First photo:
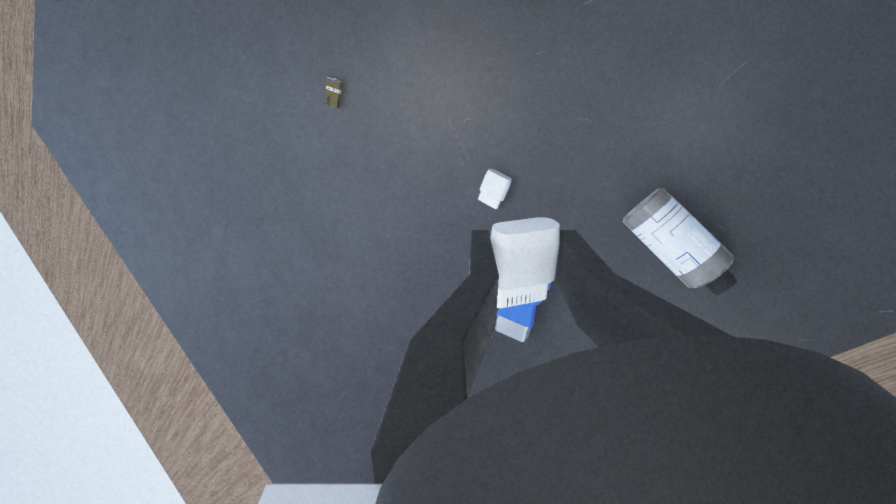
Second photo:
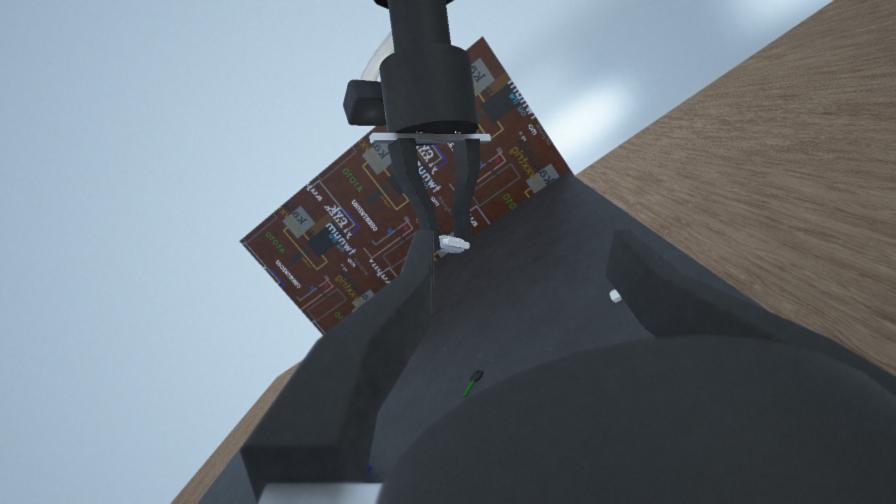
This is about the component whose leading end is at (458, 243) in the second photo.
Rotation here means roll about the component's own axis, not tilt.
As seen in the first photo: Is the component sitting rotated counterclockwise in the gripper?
Yes
